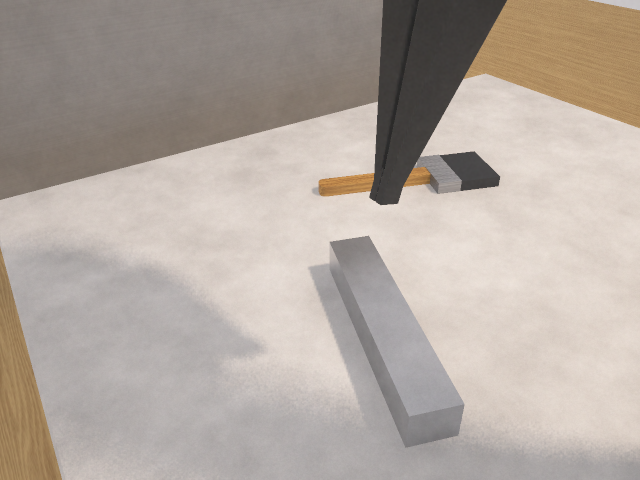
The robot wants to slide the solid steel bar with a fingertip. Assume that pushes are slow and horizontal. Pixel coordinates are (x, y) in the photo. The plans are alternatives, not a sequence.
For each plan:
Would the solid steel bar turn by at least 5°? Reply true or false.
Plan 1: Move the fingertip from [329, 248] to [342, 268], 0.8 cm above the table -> false
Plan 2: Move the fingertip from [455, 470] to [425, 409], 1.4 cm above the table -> false
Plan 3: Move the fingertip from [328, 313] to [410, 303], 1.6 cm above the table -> true
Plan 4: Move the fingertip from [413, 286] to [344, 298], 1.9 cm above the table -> true
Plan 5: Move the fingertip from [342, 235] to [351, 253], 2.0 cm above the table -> false
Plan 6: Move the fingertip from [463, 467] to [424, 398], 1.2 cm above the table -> false
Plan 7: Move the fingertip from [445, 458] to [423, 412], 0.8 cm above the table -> false
